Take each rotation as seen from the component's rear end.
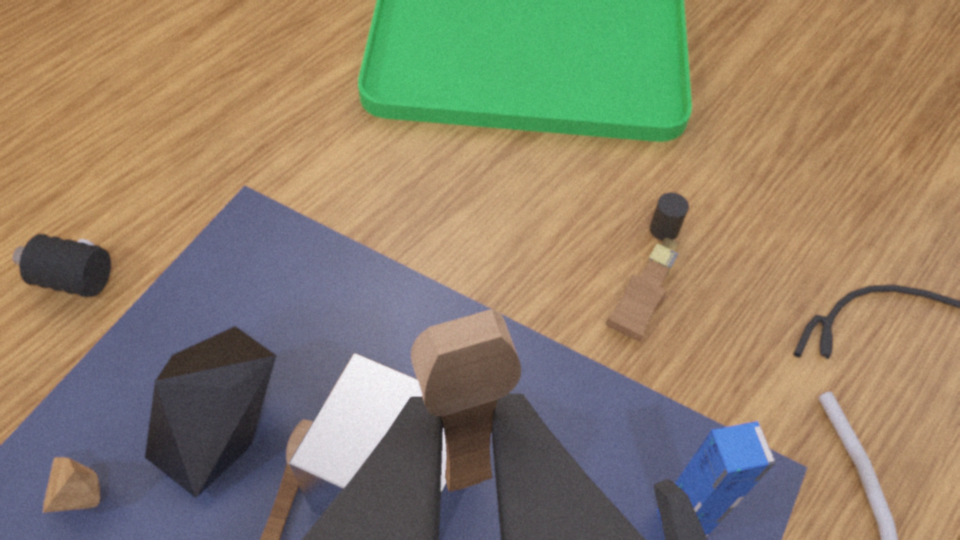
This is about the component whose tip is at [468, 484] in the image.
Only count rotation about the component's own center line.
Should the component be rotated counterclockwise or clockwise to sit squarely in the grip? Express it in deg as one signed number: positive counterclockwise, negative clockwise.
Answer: -16

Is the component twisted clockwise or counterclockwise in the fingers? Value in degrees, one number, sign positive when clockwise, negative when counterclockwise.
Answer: -16

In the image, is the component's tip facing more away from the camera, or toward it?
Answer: Away
